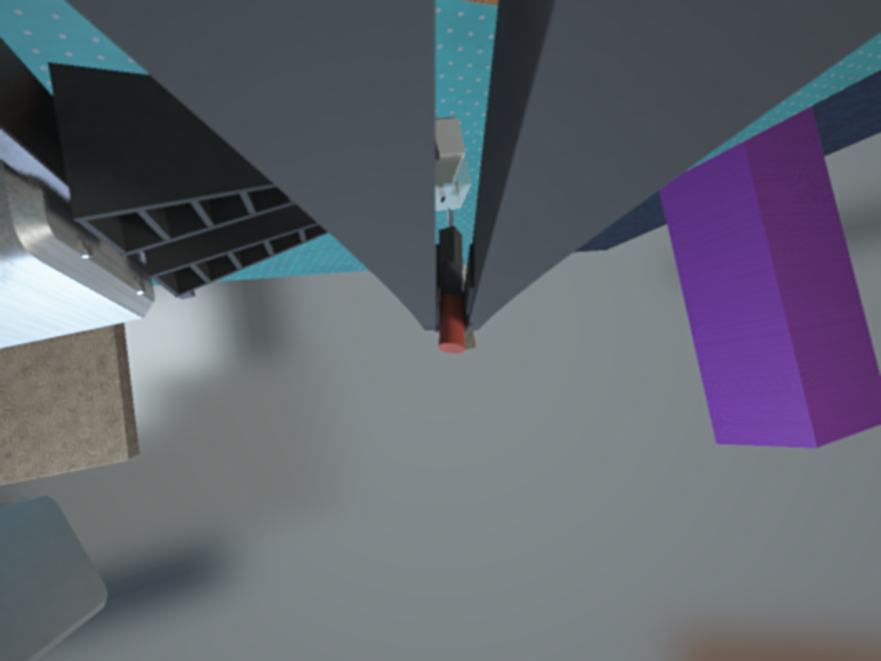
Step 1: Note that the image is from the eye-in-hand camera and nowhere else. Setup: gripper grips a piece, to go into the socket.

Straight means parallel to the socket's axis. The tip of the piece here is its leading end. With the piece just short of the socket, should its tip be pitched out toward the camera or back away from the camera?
Out toward the camera

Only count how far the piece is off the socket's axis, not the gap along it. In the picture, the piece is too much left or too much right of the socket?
Too much right

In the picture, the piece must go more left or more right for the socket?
More left

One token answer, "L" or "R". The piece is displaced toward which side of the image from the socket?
R

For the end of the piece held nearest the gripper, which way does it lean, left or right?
left

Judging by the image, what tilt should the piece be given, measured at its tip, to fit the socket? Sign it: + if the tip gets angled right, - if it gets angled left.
-9°

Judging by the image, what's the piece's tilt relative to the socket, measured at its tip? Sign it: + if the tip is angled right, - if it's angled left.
9°
